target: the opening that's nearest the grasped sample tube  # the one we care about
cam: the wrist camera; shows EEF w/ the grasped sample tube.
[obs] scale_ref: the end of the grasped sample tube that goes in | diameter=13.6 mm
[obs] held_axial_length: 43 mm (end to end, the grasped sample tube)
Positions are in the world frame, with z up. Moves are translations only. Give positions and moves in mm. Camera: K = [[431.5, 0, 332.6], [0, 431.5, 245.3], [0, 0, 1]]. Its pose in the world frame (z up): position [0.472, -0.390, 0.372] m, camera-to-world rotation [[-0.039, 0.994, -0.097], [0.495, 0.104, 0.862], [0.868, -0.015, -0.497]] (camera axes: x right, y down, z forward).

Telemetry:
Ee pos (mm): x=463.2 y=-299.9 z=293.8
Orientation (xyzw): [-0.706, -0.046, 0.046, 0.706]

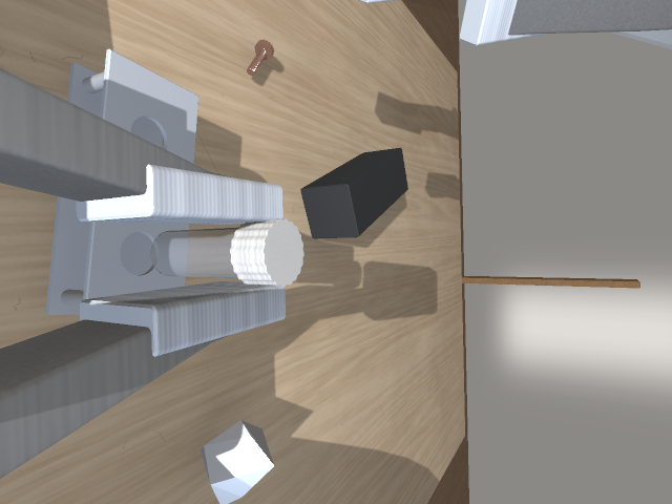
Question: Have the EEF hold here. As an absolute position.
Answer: x=463.2 y=-299.9 z=293.8
